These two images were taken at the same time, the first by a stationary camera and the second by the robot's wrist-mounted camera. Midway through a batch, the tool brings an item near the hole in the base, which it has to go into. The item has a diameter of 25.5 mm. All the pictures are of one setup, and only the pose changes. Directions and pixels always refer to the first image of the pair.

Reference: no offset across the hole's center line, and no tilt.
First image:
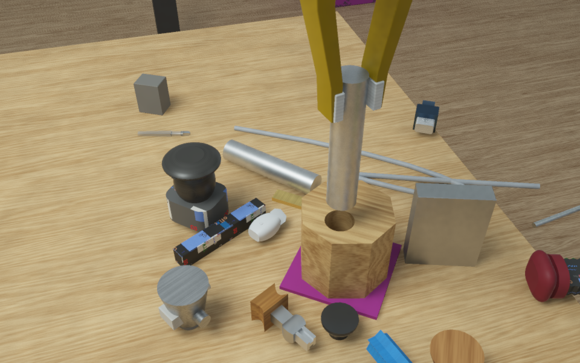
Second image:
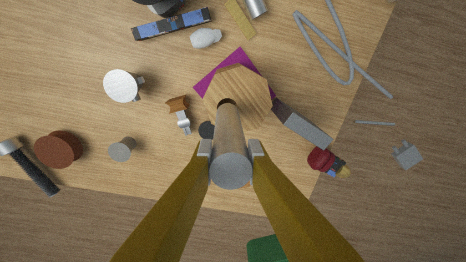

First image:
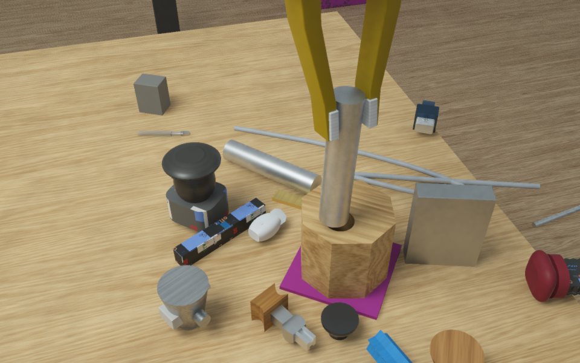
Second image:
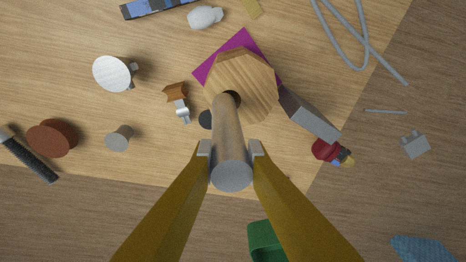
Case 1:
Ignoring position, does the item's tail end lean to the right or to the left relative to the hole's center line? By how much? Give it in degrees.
2° right
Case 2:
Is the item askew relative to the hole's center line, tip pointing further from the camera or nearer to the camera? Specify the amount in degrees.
1° nearer
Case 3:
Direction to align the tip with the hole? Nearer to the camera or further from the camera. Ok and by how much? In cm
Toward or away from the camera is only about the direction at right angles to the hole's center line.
0.4 cm further
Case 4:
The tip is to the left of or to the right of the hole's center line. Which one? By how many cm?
0.5 cm left
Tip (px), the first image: (333, 217)
